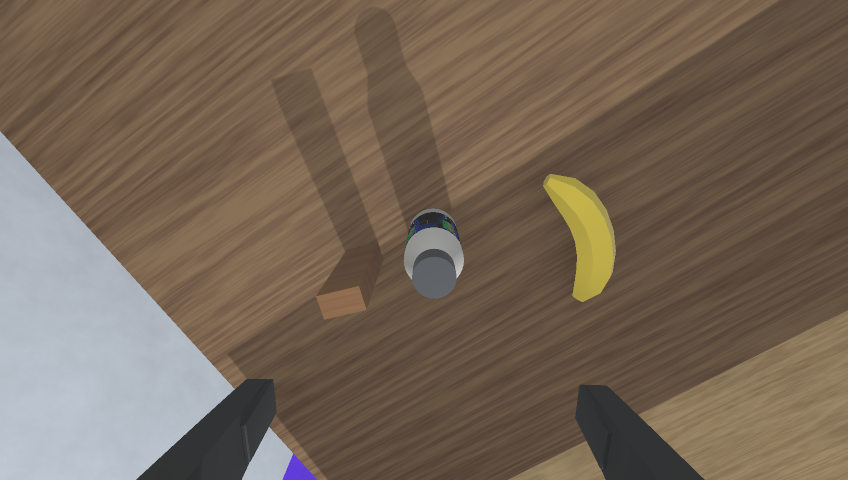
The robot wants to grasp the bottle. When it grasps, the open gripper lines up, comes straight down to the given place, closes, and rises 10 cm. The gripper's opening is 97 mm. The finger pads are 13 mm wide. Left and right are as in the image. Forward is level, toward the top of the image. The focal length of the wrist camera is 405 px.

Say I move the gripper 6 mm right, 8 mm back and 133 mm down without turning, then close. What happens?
It's held firmly, and lifts cleanly.

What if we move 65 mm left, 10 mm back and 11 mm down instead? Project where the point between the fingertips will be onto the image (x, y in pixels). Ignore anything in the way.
(244, 399)

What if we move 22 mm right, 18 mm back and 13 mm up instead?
(498, 478)

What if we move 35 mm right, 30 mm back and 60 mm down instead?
(498, 370)

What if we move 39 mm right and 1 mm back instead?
(548, 400)

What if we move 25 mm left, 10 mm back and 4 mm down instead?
(351, 414)

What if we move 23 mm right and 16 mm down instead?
(489, 369)

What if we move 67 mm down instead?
(426, 307)
